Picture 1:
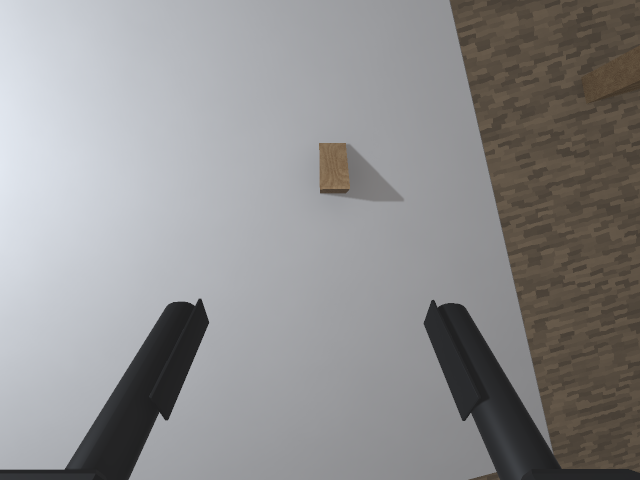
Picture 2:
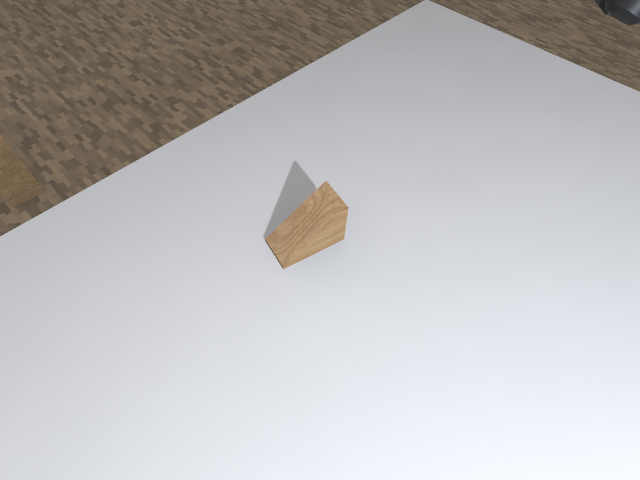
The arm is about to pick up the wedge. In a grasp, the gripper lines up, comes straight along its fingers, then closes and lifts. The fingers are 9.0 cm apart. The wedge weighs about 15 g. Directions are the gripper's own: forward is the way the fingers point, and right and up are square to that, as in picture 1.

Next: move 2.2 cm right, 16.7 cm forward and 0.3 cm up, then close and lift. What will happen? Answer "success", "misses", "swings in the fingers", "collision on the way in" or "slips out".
success

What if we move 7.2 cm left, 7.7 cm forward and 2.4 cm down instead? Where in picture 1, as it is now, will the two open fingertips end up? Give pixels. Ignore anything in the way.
[148, 246] and [278, 247]

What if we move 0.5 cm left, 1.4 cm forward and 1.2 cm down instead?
[211, 304] and [400, 305]
